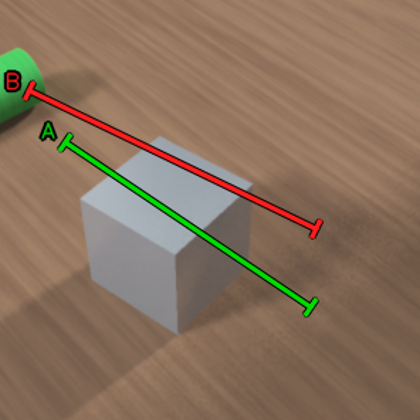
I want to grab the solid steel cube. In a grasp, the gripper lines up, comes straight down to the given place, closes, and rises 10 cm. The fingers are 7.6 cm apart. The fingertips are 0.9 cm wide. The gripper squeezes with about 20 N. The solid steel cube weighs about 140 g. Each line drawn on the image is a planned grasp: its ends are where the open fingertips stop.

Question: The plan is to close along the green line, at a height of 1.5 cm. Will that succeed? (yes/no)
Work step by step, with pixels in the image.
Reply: Open fingertips: (65, 142) and (310, 307)
Way in: clear.
The fingers overlap it by 1.1 cm from their tips.
Width at the pads: 2.6 cm
Once gripped, the pads press on it about 5° from head-on.
Weight: about 140 g
Center of mass: (168, 234), 0.4 cm horizontally from the middle of where it's gripped
The pads can hold that.
Answer: yes
